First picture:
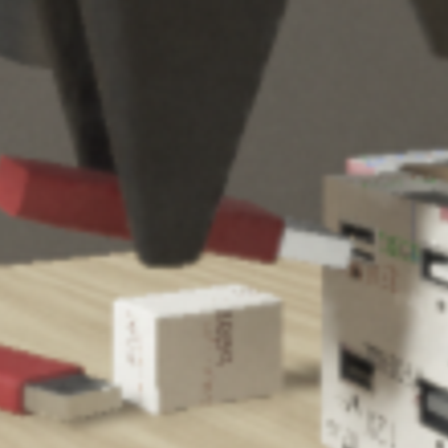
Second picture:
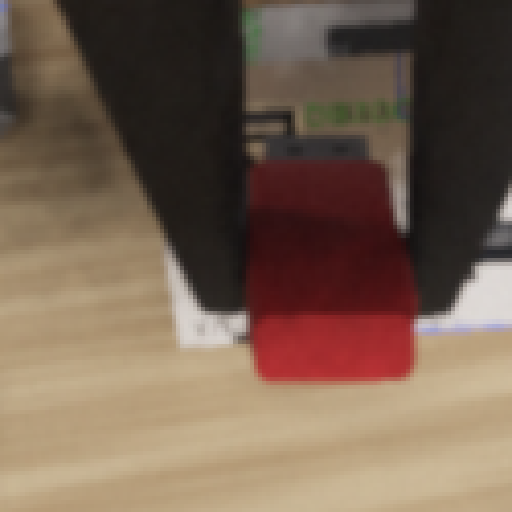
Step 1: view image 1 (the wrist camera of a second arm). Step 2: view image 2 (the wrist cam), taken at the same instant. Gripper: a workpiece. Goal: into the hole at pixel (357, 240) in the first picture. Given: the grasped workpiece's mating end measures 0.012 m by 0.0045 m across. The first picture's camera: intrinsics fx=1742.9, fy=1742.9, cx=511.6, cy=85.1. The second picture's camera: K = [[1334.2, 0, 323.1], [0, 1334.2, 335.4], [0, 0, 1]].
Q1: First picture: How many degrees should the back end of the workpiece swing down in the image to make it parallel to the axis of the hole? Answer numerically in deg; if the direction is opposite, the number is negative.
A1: 14

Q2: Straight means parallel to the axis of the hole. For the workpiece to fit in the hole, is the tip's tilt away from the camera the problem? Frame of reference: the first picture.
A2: Yes

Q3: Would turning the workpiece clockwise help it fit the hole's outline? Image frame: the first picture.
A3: No.

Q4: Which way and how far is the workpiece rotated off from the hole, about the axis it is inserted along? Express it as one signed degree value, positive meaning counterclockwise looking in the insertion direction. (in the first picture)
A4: -4°

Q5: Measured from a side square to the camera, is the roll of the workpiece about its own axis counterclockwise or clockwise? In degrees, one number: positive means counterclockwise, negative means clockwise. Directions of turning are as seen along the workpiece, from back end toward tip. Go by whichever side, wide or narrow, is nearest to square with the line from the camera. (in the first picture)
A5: -8

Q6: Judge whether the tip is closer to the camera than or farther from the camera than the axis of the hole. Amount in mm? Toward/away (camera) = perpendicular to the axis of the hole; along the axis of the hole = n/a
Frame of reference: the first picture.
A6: 8.6 mm closer

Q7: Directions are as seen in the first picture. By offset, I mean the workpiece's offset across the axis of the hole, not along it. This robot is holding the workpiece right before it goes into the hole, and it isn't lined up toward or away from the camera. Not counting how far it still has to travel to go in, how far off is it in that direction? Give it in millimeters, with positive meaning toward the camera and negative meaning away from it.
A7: +8.6 mm
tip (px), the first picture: (333, 246)
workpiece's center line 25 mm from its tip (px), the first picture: (182, 218)
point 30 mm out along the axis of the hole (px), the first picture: (175, 255)
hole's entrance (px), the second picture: (246, 127)
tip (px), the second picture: (315, 152)
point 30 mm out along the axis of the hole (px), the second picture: (241, 278)
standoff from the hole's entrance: 8.1 mm
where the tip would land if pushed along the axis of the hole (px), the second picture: (314, 115)
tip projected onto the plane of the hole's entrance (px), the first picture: (381, 242)

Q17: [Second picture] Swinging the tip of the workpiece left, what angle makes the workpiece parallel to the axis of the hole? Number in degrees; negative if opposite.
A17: 0
